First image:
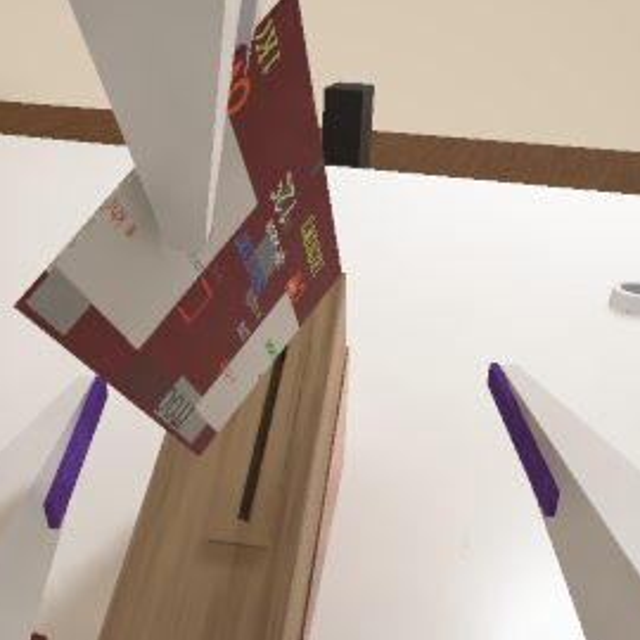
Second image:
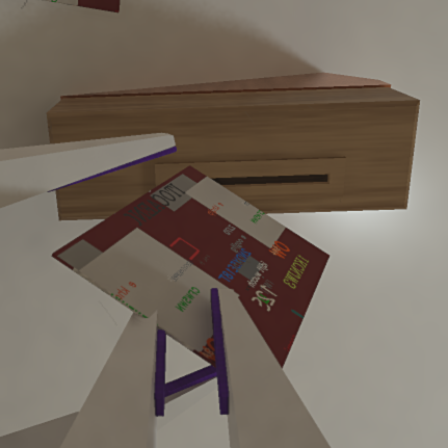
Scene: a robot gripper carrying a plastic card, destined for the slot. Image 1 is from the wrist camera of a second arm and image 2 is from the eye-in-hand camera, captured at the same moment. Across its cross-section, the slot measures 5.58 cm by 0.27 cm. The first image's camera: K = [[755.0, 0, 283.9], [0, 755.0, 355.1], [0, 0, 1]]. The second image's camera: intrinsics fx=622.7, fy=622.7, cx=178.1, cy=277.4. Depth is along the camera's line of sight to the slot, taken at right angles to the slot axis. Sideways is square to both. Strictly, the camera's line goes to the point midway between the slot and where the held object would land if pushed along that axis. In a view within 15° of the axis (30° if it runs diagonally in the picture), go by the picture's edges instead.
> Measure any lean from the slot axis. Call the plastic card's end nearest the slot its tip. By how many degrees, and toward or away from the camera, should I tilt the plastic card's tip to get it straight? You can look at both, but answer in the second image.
9 degrees, toward the camera.
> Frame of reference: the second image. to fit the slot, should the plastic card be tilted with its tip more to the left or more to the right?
left
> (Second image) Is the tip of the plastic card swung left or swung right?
It's swung right.
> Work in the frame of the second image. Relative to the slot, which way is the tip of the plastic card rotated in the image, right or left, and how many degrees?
Right, 19 degrees
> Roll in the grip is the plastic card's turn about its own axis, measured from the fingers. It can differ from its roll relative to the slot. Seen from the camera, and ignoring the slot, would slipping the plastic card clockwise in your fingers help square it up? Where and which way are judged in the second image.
No
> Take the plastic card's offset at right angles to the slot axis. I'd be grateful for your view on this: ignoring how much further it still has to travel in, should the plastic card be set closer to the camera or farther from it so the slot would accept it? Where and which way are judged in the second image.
closer
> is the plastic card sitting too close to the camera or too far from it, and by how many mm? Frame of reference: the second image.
too far from the camera, 3.2 mm
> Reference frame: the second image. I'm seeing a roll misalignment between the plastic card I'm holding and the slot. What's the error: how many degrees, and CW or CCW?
30° CW
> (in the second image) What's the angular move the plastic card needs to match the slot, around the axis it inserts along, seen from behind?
30 degrees counterclockwise
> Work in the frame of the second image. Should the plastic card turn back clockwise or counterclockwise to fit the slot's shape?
counterclockwise
